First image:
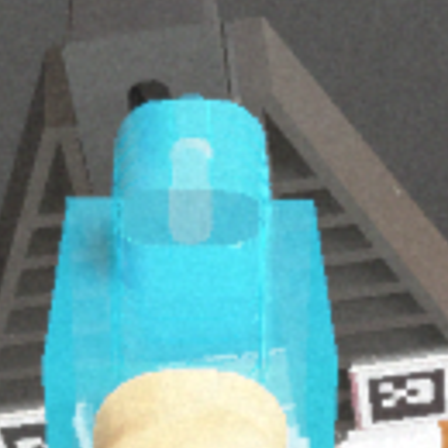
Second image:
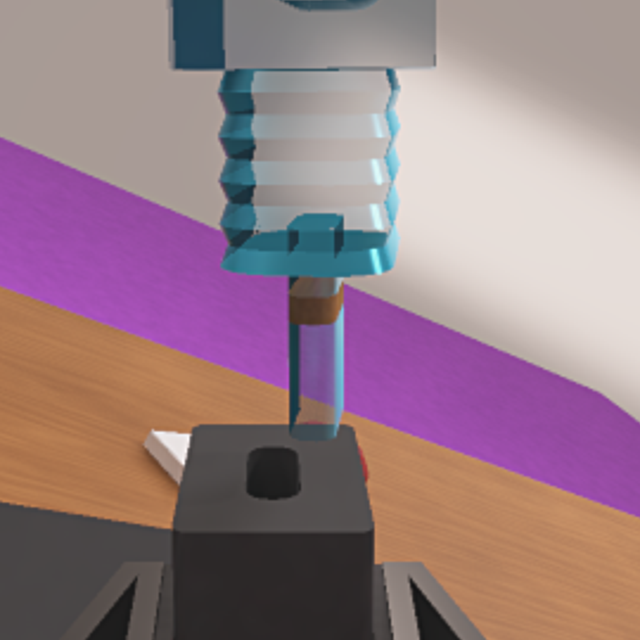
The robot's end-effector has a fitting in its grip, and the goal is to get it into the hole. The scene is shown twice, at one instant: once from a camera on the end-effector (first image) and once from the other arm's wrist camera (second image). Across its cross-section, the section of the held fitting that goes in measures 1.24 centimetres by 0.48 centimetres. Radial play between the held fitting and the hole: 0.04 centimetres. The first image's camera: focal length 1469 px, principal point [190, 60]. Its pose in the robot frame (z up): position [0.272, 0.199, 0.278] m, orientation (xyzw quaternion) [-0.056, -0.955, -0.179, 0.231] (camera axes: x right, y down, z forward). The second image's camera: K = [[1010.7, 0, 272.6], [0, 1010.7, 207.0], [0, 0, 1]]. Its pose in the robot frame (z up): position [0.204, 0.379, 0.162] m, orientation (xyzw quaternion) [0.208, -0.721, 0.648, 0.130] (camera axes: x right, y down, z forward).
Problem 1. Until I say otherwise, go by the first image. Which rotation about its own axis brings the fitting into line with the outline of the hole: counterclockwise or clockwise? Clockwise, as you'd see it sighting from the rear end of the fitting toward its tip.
counterclockwise

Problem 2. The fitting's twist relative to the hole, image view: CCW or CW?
CW

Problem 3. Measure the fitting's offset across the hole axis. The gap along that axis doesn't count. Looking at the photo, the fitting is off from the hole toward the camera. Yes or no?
Yes

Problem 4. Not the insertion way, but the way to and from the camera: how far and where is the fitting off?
1 mm too close to the camera

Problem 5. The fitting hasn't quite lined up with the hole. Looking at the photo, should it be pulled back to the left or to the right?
It should be pulled back to the left.

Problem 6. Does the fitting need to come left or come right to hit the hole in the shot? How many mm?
Left, 5 mm

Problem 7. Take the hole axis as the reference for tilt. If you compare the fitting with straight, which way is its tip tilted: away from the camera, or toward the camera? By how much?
Away from the camera, 2.0 degrees

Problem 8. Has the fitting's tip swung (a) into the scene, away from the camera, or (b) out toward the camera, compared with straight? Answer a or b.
a

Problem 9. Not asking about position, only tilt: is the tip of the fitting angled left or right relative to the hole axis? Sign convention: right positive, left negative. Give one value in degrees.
0.9
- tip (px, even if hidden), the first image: [190, 137]
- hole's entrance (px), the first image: [154, 126]
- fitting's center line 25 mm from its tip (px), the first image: [190, 245]
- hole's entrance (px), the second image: [273, 471]
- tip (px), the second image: [317, 421]
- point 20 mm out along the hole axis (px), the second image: [273, 286]
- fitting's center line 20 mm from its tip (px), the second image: [316, 233]
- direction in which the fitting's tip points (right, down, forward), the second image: [0.01, 0.99, 0.13]
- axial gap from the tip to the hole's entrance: 5 mm
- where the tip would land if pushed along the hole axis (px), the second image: [317, 469]
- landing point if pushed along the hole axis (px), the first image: [190, 117]
